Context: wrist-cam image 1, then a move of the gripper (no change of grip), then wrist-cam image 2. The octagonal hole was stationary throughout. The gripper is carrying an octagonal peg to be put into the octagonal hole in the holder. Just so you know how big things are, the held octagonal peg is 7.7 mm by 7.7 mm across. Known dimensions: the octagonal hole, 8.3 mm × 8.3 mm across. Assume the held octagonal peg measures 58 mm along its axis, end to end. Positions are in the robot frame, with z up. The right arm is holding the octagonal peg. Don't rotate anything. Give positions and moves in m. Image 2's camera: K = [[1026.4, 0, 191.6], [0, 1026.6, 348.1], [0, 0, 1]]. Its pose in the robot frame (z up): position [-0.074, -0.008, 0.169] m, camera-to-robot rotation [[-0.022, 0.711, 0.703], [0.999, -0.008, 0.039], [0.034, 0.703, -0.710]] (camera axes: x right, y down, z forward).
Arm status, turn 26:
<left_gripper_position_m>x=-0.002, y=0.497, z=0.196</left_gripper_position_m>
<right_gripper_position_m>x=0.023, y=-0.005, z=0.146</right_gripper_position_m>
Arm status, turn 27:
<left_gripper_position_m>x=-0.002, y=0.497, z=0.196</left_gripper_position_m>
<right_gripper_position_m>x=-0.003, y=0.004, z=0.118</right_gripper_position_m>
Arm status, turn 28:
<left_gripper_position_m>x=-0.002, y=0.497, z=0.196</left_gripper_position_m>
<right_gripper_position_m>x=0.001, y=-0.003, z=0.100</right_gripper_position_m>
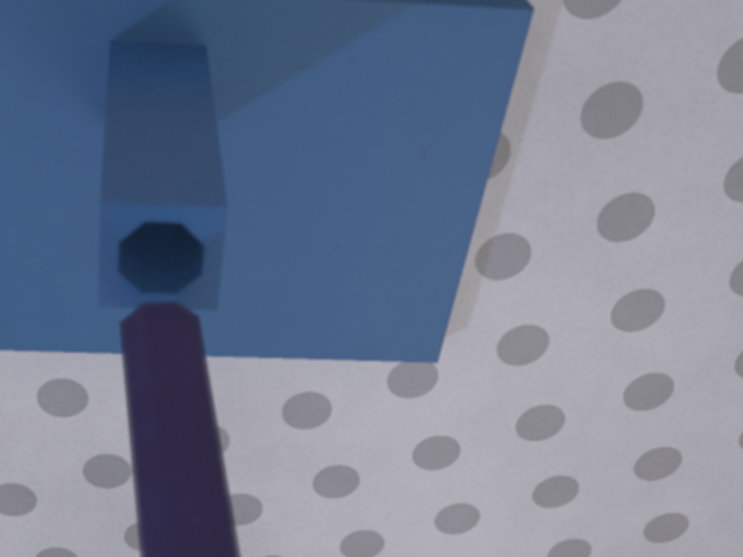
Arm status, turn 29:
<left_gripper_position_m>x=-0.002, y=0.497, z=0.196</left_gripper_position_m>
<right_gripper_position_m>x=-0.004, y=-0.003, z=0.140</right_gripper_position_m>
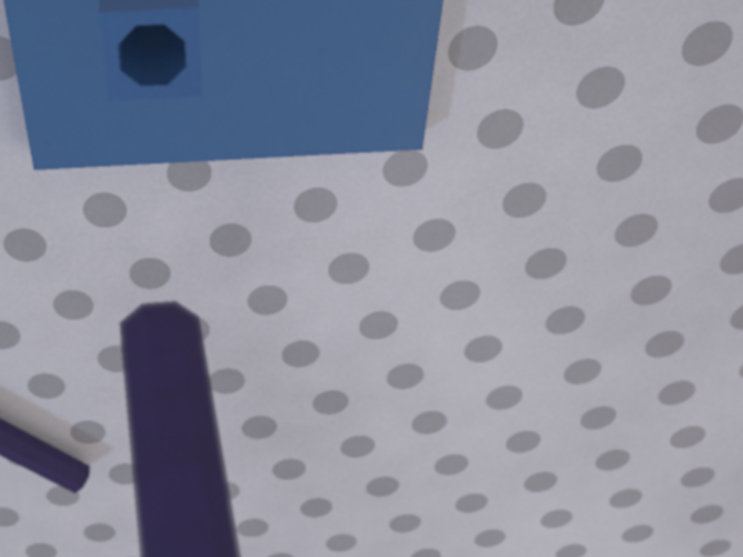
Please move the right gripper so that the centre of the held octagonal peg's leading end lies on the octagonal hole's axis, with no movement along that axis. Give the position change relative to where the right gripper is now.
x=-0.006, y=0.000, z=0.000
